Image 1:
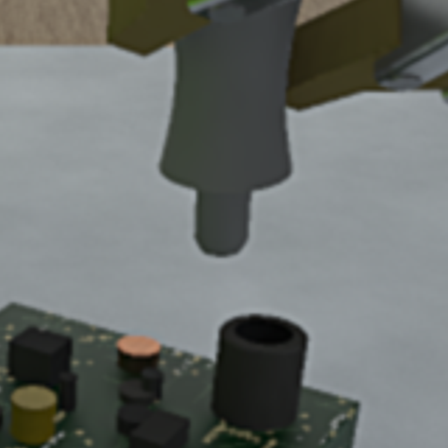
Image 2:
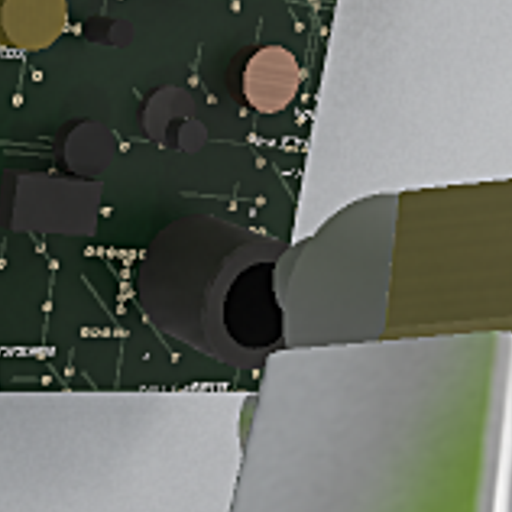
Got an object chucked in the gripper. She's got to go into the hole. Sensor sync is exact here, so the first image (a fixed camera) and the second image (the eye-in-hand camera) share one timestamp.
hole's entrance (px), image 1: [264, 332]
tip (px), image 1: [220, 248]
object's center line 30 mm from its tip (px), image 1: [231, 60]
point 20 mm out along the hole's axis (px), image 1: [279, 217]
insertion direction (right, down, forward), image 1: [-0.01, 0.87, 0.50]
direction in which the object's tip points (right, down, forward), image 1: [0.04, 0.84, 0.54]
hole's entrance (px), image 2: [261, 305]
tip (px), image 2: [303, 275]
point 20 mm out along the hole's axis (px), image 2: [373, 354]
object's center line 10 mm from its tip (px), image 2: [360, 297]
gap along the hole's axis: 16 mm
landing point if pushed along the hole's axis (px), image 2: [218, 243]
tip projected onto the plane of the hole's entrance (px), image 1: [210, 337]
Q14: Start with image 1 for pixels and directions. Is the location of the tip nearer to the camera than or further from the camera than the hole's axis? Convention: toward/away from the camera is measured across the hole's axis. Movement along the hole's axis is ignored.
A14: nearer
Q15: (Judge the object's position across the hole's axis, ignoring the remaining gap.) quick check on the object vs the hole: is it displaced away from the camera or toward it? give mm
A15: toward the camera, 4 mm
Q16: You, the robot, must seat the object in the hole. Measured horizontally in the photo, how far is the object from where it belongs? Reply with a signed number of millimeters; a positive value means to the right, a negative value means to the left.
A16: -8 mm
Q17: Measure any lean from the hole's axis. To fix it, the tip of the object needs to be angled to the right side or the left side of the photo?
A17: It needs to be angled to the left side.
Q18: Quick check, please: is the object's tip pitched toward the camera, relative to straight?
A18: No
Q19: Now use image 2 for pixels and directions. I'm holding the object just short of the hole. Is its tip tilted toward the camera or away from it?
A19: Away from the camera.
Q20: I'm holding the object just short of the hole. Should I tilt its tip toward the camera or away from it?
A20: Toward the camera.
